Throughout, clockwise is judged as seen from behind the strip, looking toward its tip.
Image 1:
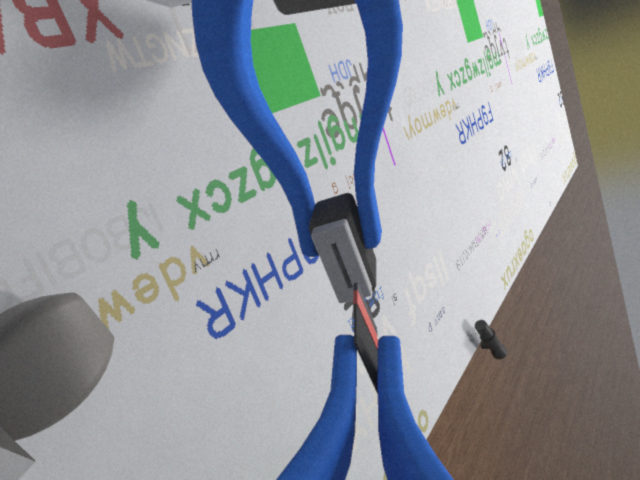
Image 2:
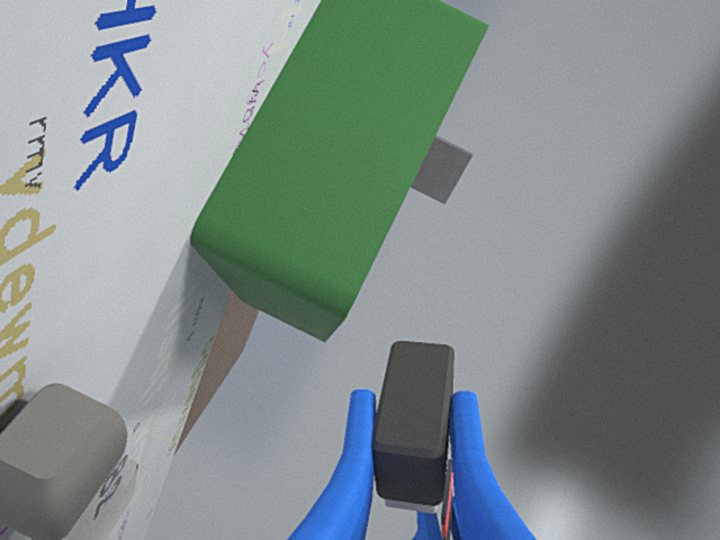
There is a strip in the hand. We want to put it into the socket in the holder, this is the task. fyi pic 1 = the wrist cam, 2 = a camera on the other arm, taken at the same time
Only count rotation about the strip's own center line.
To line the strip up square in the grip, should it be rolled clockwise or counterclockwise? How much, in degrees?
20° clockwise
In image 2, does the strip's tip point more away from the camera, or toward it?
Toward
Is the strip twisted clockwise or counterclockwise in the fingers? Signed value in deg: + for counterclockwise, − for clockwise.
20
